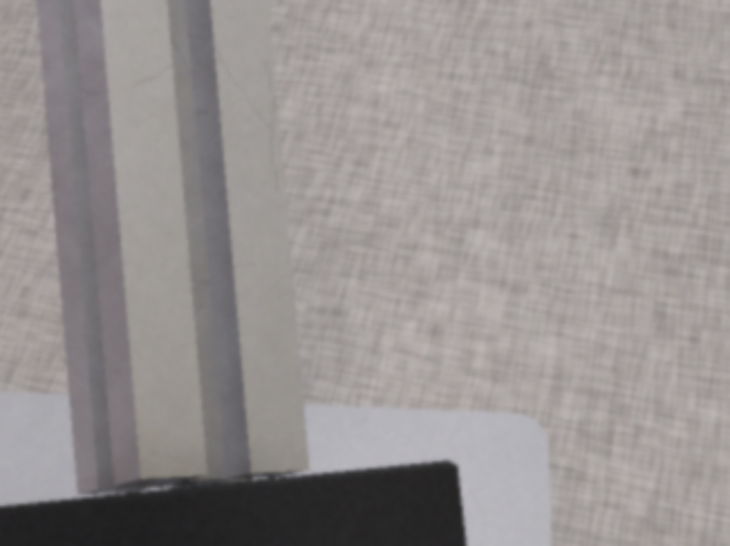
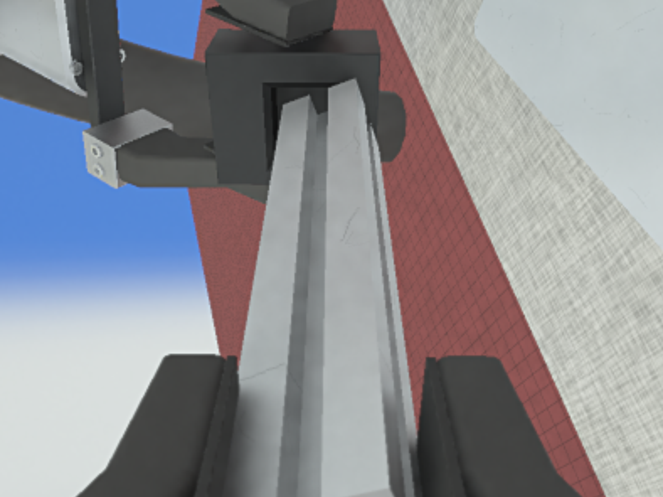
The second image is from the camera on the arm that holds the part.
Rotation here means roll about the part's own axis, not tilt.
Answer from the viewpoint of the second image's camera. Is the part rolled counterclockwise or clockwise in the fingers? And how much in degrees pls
20 degrees counterclockwise
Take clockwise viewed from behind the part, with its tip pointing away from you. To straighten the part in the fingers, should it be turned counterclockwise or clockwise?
clockwise
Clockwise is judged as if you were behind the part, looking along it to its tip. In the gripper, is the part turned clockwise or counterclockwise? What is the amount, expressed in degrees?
20 degrees counterclockwise
